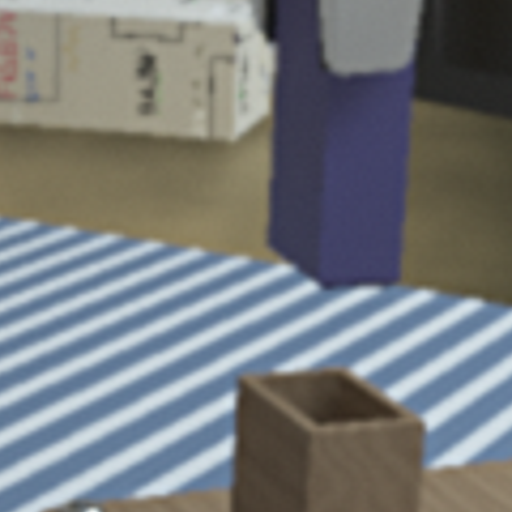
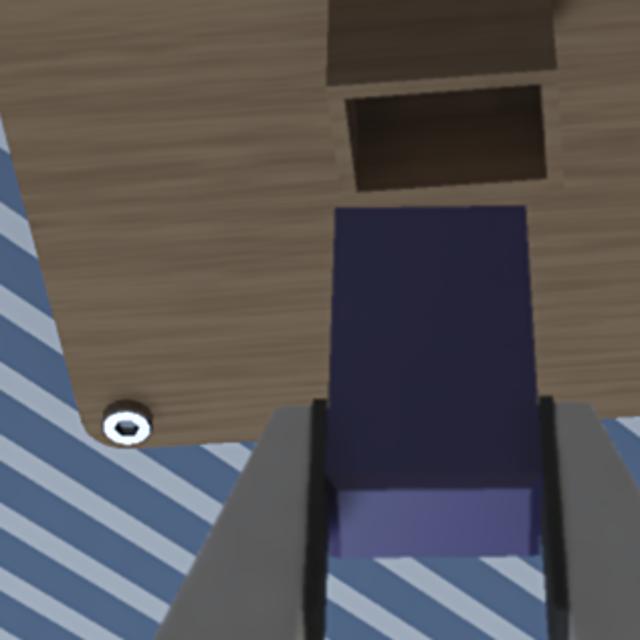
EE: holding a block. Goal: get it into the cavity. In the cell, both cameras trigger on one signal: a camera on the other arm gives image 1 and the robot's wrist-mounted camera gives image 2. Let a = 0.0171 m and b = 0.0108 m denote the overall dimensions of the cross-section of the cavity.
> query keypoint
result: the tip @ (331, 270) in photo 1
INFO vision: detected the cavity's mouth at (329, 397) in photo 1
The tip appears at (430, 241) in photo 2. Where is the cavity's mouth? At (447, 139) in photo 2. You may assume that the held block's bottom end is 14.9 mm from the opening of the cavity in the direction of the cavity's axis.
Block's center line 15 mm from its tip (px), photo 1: (339, 132)
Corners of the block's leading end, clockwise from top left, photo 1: (276, 255), (339, 252), (388, 286), (322, 289)
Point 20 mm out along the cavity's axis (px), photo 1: (339, 219)
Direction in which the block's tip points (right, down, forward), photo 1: [-0.01, 0.90, 0.43]
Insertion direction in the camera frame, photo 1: [-0.01, 0.90, 0.43]
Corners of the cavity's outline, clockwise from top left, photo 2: (344, 98), (541, 83), (547, 179), (356, 192)
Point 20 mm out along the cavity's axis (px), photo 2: (452, 294)
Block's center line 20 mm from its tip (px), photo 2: (433, 416)
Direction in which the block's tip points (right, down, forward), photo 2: [0.01, -0.67, 0.75]
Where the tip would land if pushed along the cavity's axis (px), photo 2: (428, 128)
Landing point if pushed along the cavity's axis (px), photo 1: (323, 402)
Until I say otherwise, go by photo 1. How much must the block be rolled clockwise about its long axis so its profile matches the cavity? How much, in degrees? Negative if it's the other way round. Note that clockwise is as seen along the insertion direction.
-4.0
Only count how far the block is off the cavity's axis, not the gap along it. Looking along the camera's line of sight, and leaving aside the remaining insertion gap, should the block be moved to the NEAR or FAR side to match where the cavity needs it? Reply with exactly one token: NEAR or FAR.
FAR
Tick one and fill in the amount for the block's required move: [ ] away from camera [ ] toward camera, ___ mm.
Away from camera, 2 mm
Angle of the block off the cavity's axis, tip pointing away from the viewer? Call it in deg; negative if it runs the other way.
0.4
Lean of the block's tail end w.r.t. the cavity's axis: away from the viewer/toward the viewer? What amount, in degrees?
0.4° toward
